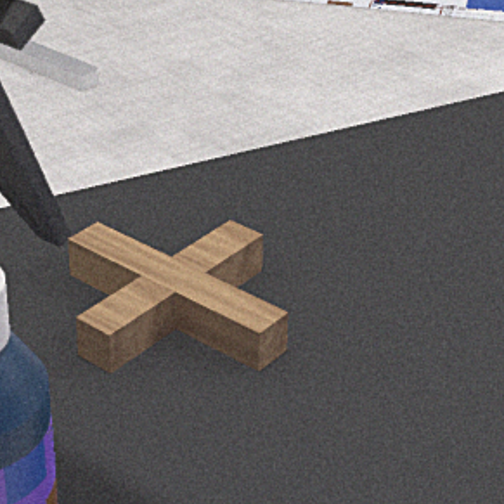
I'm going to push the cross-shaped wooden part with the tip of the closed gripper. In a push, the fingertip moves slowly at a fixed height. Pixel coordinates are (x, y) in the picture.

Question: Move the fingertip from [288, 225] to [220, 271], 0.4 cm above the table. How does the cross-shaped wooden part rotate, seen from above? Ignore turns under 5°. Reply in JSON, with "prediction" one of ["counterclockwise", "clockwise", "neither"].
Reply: {"prediction": "neither"}
